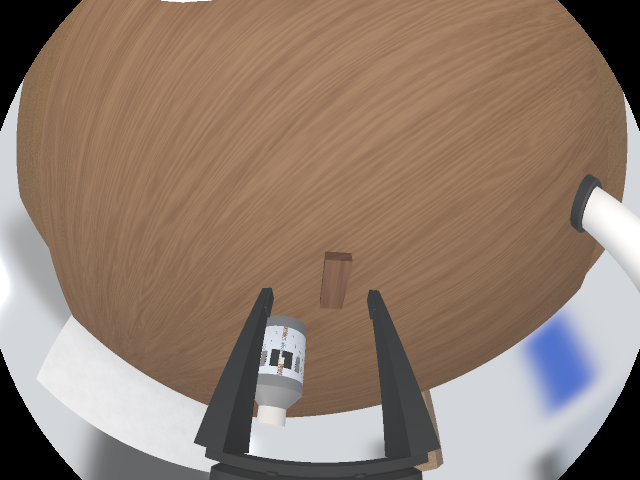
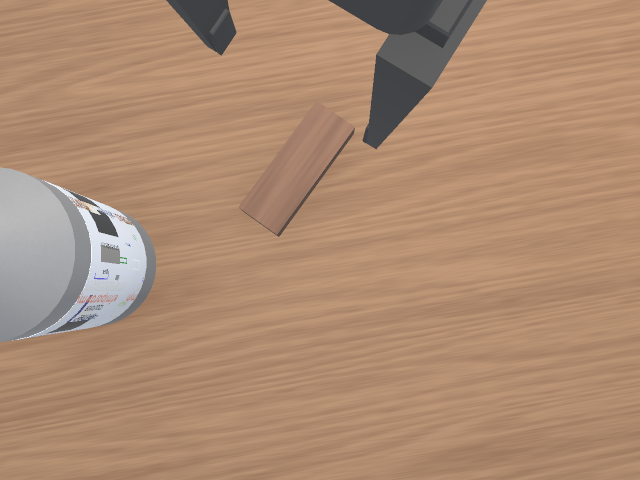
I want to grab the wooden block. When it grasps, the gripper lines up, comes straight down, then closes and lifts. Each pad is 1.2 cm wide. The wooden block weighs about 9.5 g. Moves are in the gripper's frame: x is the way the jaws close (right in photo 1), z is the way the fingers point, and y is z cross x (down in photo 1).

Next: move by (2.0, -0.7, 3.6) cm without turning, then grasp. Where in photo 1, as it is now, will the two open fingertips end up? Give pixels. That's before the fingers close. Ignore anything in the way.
(303, 255) and (384, 256)

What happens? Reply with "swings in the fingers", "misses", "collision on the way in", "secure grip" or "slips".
secure grip
